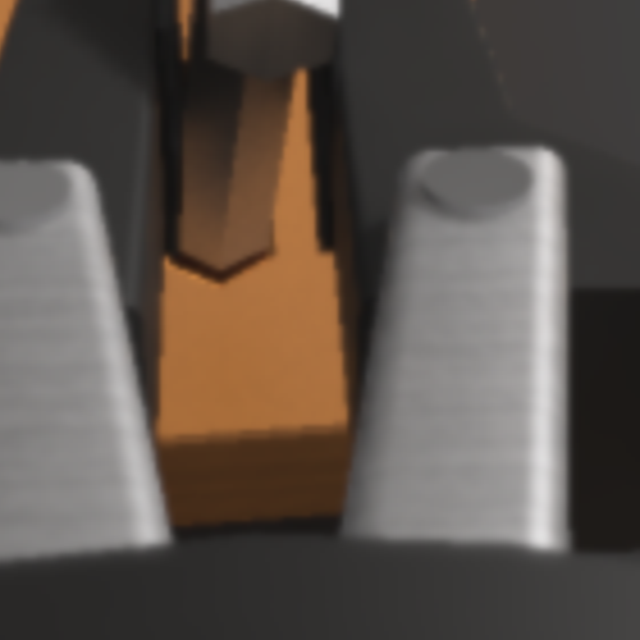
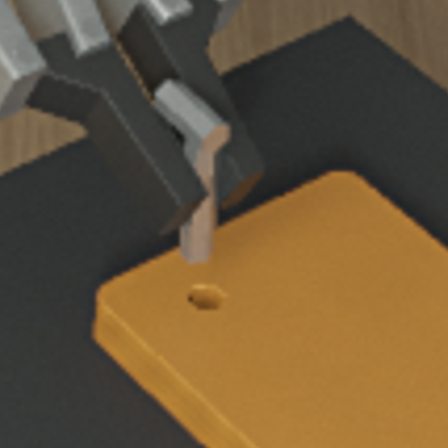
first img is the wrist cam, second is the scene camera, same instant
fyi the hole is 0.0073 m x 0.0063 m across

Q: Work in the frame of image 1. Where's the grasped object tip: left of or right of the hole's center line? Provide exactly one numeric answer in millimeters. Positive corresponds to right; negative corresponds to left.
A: 0.1

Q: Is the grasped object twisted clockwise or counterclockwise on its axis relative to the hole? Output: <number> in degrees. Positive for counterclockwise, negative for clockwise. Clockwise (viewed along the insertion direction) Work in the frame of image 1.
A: -3

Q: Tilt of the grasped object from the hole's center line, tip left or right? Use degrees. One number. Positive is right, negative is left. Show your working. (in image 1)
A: Tip at [218, 226]
20 mm back along its center line: [245, 17]
If it were straight, that would be at [209, 16]
The difference has a component of 35.7 px right
At about 18.63 px/mm, that's 35.7 / 18.63 = 1.9 mm
Its upper end leans asin(1.9 / 20) = 5° that way, so its tip points left
So: -5

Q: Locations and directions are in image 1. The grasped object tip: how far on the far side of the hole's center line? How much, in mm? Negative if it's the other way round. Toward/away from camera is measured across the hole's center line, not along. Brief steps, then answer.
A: Image 1: tip at [218, 226], hole at [216, 232]
Image 2: tip at [195, 253], hole at [206, 297]
Let g be the gap along the axis, d the offset away from image 1's camera, and s the offset to the right in image 1
s ≈ 0.1 mm
In image 1 it looks 0.4 mm out along the axis: 0.56 g + 0.83 d = 0.4
In image 2 it looks 8.2 mm out along the axis: 0.73 g - 0.48 d - 0.49 s = 8.2
Solving: g = 8.0 mm, d = -4.9 mm
So: -4.9
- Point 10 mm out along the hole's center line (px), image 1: [212, 139]
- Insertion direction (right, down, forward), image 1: [-0.01, 0.66, 0.75]
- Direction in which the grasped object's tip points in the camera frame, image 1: [-0.11, 0.66, 0.74]
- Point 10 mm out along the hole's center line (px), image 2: [213, 260]
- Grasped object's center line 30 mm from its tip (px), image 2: [203, 140]
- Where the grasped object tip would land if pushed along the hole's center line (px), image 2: [190, 282]
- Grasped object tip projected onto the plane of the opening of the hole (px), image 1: [221, 298]
